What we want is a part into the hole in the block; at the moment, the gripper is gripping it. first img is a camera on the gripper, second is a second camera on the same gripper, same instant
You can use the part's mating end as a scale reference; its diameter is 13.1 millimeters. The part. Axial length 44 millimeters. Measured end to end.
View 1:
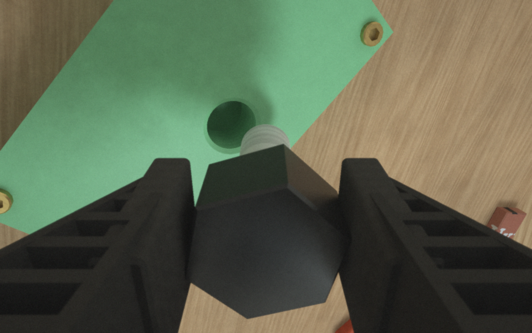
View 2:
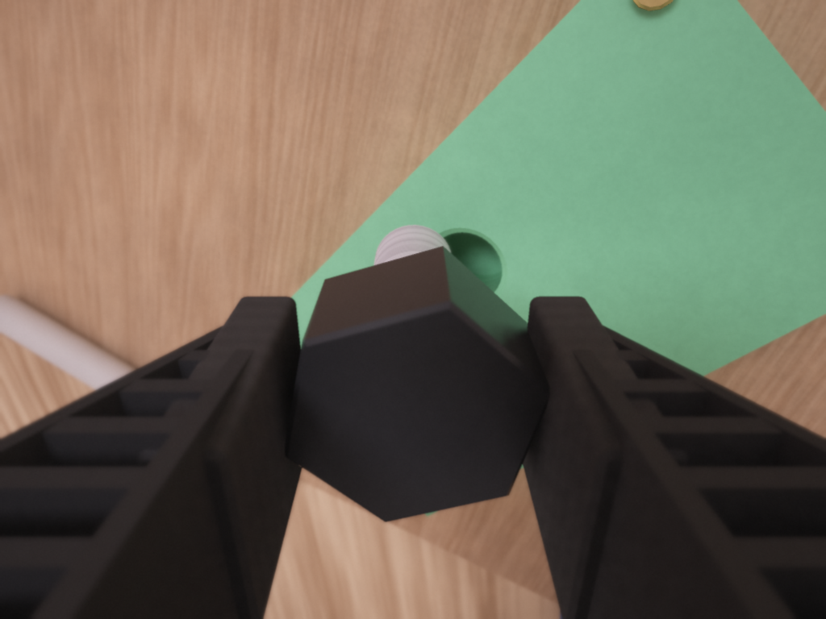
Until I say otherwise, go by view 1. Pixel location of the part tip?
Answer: (265, 147)

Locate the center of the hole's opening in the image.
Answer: (232, 126)

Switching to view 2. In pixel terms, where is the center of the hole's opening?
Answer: (462, 271)

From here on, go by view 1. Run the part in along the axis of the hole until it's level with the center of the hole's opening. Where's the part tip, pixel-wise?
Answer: (256, 136)

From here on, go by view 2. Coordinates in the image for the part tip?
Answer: (413, 262)

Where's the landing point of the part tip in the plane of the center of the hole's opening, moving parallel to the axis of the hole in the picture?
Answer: (428, 247)

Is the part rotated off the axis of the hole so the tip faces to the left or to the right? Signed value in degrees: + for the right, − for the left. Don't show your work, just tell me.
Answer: -19

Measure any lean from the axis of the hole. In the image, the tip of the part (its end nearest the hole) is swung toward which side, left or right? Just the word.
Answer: left

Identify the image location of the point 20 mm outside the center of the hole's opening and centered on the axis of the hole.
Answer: (429, 318)

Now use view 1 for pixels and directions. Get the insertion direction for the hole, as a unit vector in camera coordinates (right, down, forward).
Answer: [-0.33, -0.43, 0.84]

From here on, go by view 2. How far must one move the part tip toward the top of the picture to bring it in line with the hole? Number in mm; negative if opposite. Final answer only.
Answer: -4

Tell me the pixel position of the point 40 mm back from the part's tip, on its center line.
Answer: (414, 404)

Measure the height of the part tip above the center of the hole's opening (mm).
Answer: 8 mm

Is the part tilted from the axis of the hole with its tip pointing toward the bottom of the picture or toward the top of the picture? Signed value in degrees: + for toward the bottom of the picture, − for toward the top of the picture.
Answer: 0

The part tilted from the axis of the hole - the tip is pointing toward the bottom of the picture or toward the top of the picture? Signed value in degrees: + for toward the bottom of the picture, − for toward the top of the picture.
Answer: 0
